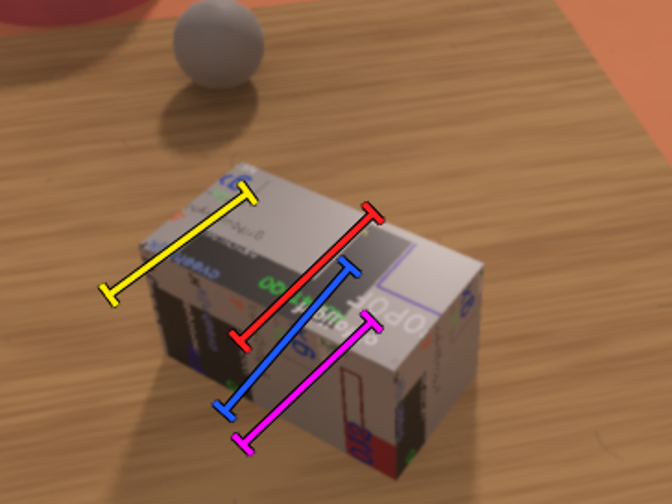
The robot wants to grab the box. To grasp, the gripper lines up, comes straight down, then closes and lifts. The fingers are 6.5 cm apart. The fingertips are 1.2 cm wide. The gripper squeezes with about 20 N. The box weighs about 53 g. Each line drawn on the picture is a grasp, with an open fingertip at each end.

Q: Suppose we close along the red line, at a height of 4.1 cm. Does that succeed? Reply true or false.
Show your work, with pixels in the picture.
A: Open fingertips: [239, 341] and [373, 213]
Way in: clear.
The fingers overlap it by 0.7 cm from their tips.
Width at the pads: 4.7 cm
Once gripped, the pads press on it head-on.
Weight: about 53 g
Center of mass: [314, 311], 0.2 cm horizontally from the middle of where it's gripped
The pads can hold that.
Answer: true
